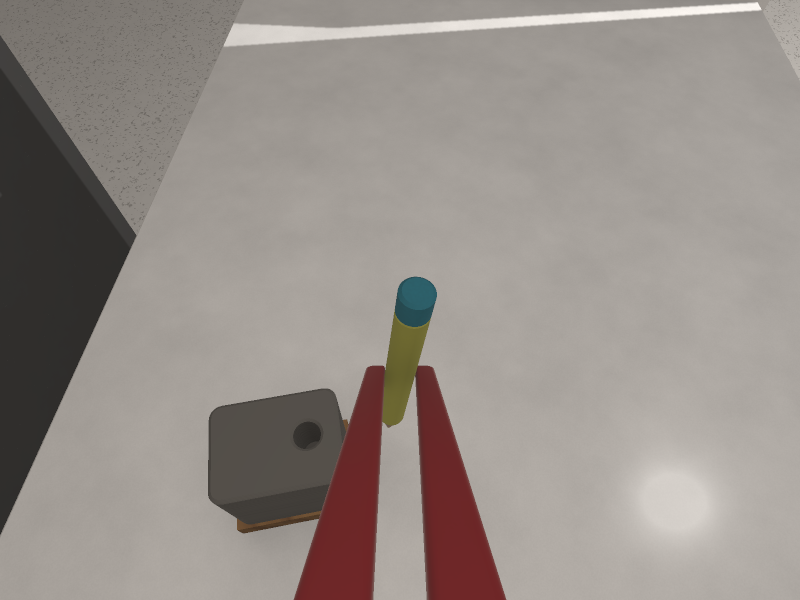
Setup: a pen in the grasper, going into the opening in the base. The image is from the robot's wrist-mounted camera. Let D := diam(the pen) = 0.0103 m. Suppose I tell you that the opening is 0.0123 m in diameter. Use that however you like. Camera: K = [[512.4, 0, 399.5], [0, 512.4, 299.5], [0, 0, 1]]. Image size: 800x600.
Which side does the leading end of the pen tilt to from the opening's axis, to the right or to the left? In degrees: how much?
left, 5°

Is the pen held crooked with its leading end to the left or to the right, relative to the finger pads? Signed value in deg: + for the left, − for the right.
5

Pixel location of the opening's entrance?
x=306, y=434

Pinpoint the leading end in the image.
x=388, y=426

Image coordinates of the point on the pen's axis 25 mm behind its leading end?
x=392, y=406

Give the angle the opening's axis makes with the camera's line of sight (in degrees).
20°

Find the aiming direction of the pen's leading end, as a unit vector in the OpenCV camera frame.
[-0.09, 0.53, 0.84]

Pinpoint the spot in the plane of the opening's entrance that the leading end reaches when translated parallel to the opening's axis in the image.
x=388, y=431
